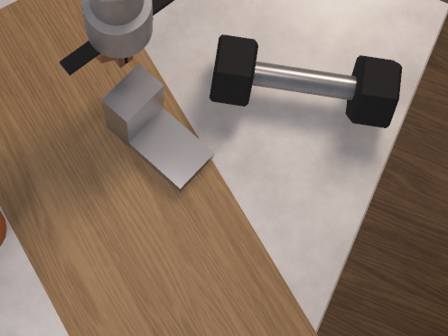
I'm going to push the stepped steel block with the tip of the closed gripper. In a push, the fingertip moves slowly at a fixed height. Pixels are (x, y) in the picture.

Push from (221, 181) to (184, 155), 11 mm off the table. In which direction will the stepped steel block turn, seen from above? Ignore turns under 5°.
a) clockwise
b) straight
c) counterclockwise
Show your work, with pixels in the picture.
In the picture, it goes mostly left.
The center of mass is at (145, 119). Projected to the push's height, it's at (145, 125).
The push's line passes through the center of mass.
Pushing left, through the center of mass, slides it with almost no turn.
Answer: b
